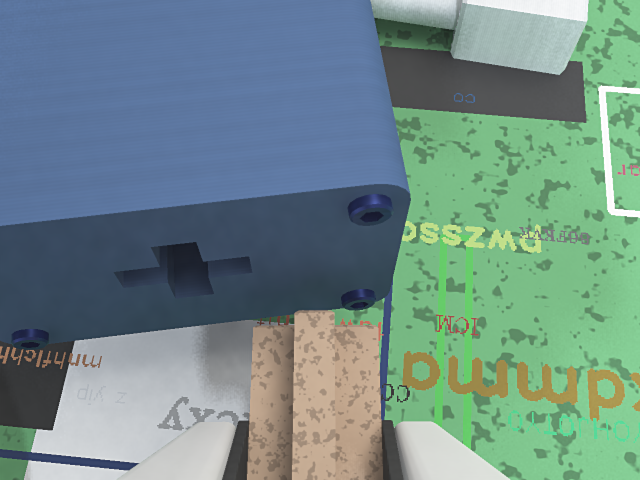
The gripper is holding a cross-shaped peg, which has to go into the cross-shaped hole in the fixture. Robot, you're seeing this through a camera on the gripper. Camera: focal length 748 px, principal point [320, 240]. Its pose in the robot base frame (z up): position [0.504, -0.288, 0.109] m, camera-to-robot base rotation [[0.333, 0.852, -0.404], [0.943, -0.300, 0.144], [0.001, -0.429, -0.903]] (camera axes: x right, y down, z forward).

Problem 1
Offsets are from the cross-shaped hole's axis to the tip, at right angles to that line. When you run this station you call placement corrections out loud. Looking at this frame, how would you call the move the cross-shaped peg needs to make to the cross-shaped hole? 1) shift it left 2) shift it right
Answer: 1
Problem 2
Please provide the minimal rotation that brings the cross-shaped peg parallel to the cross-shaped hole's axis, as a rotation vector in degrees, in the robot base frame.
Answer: [0, -1, 7]
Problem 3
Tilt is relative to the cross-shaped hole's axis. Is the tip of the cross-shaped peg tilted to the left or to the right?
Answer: The tip is tilted to the right.
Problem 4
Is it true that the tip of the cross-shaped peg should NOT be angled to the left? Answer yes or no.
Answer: no
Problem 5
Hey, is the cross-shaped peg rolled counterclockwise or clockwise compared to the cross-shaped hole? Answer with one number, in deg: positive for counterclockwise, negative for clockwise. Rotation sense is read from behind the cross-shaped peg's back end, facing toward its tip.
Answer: 1
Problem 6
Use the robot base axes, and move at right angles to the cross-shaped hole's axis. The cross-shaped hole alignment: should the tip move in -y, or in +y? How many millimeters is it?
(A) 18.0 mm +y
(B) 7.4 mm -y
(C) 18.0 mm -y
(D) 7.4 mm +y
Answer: C
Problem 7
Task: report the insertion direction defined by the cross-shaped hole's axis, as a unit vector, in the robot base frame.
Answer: [-0.98, 0.21, 0.00]
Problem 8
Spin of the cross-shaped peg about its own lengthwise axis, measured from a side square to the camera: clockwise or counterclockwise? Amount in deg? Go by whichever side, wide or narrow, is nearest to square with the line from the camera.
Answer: counterclockwise, 1°
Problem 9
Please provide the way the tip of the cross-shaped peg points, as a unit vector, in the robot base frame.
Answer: [-0.94, 0.33, 0.01]
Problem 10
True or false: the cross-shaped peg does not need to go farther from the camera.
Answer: True
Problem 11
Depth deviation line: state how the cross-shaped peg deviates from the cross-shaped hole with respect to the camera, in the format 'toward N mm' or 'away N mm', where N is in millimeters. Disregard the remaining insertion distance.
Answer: away 8.8 mm
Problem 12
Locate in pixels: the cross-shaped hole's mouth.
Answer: [185, 272]
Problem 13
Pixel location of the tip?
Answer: [316, 329]
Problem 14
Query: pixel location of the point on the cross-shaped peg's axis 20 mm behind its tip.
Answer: [315, 462]
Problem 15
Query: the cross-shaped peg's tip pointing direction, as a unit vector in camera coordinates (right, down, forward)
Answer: [0.00, -0.91, 0.42]
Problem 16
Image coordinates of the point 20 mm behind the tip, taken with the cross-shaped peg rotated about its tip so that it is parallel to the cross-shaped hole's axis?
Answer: [333, 461]
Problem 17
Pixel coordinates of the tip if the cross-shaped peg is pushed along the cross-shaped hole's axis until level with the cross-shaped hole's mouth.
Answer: [309, 282]
